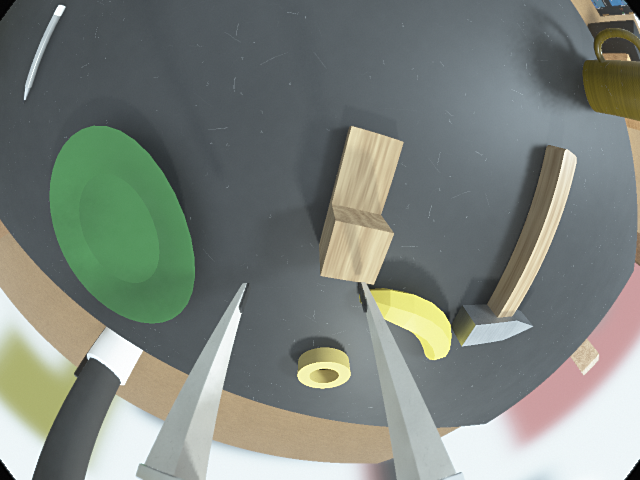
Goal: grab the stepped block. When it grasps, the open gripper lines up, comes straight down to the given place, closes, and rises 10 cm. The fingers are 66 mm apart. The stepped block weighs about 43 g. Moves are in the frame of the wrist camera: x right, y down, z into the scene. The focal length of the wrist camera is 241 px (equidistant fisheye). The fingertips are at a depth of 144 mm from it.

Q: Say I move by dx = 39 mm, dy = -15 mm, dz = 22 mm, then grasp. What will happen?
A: It's held firmly, and lifts cleanly.

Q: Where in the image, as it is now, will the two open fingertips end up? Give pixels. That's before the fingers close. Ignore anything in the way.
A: (314, 259) and (405, 257)

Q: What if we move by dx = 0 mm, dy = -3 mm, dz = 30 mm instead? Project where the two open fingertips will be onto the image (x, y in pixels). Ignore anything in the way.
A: (261, 274) and (351, 273)

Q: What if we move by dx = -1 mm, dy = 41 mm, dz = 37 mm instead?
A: (264, 326) and (347, 326)
